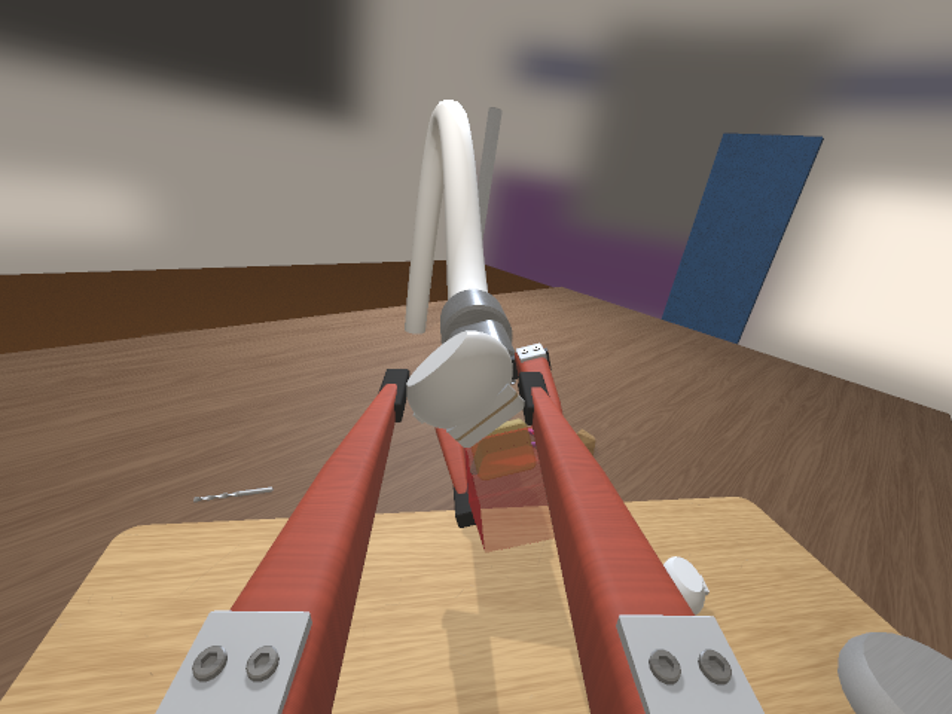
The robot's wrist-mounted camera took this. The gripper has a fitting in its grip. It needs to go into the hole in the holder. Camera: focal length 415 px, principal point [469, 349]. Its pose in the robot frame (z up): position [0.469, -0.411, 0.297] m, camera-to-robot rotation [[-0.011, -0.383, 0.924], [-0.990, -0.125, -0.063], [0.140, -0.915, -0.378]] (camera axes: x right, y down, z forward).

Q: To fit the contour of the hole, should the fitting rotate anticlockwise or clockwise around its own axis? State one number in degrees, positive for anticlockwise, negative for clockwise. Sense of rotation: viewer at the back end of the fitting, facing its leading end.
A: 2

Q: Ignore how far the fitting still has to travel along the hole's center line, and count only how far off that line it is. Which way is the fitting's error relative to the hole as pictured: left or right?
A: Left

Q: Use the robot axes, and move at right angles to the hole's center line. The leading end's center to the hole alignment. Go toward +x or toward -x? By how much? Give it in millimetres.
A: -x, 6.6 mm

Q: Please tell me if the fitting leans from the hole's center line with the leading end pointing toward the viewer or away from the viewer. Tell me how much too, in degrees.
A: toward, 4°

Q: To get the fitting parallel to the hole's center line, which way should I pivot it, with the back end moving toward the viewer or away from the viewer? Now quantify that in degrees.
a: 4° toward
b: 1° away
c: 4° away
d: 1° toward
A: a

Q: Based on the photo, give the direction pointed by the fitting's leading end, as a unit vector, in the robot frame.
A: [0.02, -0.76, -0.65]

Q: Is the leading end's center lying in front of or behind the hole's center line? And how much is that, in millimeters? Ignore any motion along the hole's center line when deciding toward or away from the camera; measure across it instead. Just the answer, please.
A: behind, 6.7 mm

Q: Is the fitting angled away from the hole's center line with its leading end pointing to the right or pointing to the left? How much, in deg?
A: right, 28°

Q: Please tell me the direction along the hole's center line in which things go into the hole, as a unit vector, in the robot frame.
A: [0.06, -0.36, -0.93]

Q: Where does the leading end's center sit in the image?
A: [494, 415]

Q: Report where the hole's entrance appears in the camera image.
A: [507, 449]

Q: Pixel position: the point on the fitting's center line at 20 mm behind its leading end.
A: [461, 383]

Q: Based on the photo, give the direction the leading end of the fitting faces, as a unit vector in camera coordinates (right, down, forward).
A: [0.67, 0.68, 0.31]

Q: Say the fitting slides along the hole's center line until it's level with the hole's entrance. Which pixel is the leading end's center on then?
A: [500, 440]
